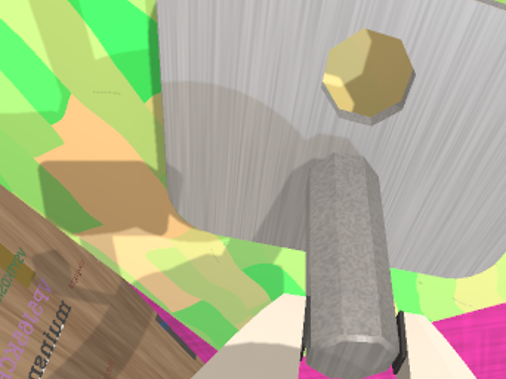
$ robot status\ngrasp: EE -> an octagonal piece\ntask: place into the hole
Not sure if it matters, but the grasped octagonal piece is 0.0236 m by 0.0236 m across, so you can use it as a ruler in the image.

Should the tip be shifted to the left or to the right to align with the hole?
Right

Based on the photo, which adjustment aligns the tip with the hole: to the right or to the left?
Right

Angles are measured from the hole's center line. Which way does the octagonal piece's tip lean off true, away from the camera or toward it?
Toward

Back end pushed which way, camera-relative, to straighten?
Toward the camera.

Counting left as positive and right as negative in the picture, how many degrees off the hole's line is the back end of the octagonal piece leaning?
-2°

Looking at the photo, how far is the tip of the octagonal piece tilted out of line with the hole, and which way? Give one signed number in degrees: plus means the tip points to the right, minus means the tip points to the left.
-2°

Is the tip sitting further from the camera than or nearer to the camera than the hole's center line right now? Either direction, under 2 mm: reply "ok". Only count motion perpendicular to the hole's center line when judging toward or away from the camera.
Further

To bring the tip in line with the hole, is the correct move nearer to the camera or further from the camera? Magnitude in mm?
27 mm nearer
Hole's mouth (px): (367, 81)
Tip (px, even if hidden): (341, 181)
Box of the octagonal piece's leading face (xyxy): [309, 153, 373, 205]
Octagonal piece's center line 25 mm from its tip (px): (344, 235)
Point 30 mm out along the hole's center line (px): (372, 136)
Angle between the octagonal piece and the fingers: 9 degrees
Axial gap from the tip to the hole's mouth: 12 mm
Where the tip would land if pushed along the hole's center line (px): (341, 160)
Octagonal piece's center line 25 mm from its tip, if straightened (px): (341, 230)
